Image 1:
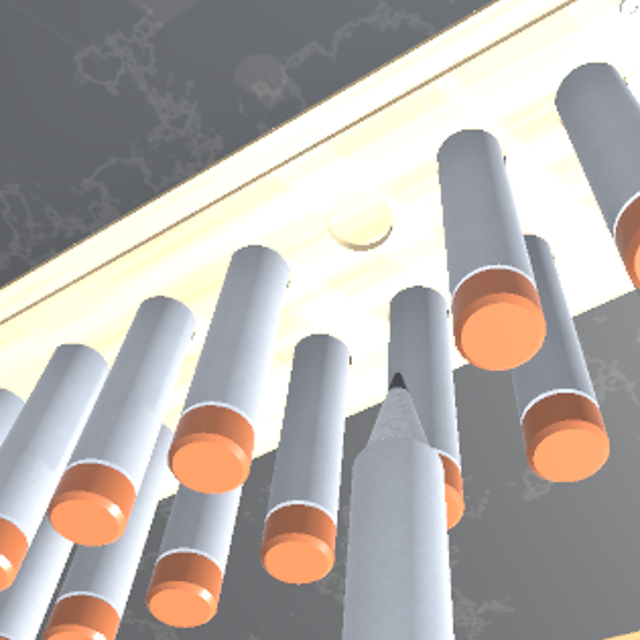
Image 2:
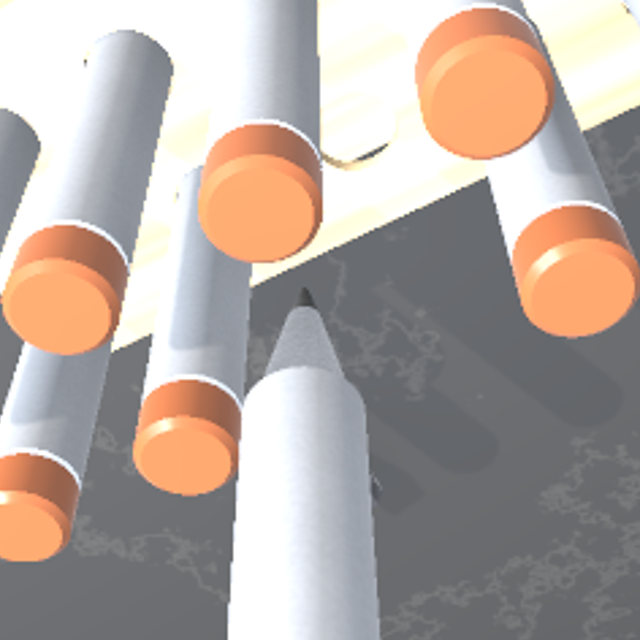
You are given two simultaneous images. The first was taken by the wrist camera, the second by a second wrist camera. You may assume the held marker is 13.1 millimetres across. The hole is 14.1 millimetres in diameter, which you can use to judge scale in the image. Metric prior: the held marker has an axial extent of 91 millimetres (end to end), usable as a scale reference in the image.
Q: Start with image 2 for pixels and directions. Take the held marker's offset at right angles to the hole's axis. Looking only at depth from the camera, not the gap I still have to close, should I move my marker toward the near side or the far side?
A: Toward the far side.
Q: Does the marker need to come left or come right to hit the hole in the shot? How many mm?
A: Right, 7.8 mm
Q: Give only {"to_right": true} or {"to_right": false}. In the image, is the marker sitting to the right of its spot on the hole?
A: {"to_right": false}
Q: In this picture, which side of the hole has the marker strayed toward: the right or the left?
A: It has strayed toward the left.
